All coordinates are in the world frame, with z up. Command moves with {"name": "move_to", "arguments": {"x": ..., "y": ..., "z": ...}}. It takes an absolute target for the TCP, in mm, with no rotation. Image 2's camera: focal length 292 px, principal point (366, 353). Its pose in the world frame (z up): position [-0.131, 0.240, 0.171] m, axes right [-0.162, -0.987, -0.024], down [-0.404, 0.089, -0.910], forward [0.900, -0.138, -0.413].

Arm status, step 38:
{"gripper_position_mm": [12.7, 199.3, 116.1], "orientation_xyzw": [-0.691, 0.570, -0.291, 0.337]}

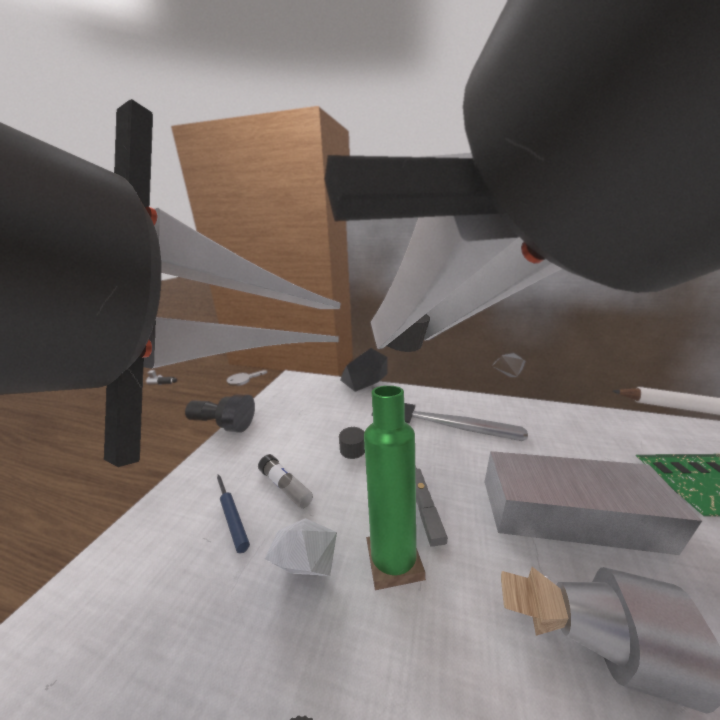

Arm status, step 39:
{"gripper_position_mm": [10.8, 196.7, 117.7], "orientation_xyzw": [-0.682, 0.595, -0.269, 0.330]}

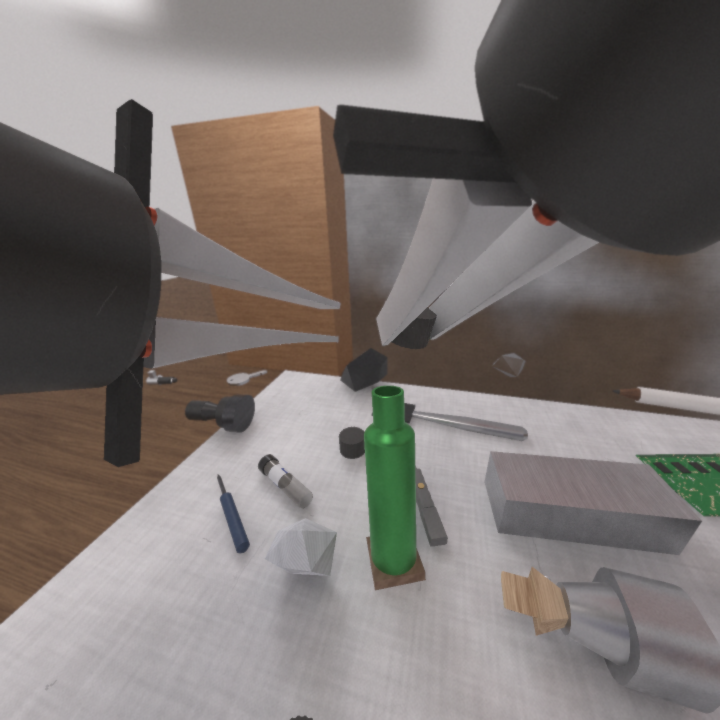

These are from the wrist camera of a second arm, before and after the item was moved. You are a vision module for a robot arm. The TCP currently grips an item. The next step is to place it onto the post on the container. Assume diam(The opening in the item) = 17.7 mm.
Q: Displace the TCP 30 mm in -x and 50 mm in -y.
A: {"name": "move_to", "arguments": {"x": -19.2, "y": 146.7, "z": 117.7}}
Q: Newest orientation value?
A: [-0.682, 0.595, -0.269, 0.330]
